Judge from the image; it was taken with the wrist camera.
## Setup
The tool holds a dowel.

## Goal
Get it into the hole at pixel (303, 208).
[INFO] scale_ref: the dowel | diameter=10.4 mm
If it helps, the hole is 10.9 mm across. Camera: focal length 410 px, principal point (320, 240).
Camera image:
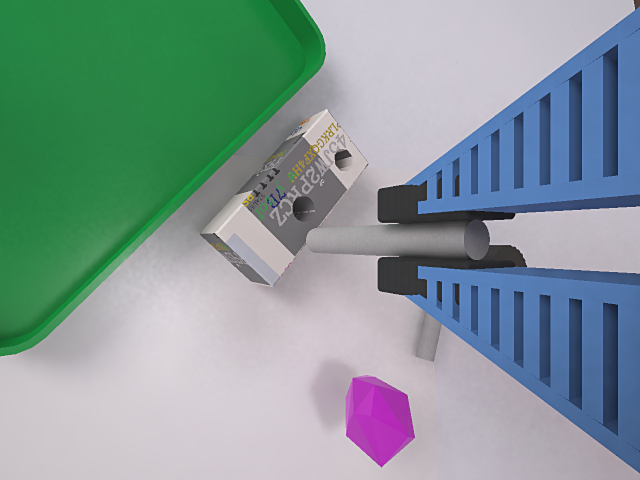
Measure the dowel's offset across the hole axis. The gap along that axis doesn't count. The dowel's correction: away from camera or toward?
Toward the camera.
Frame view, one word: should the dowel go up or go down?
up
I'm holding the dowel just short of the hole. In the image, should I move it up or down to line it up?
up
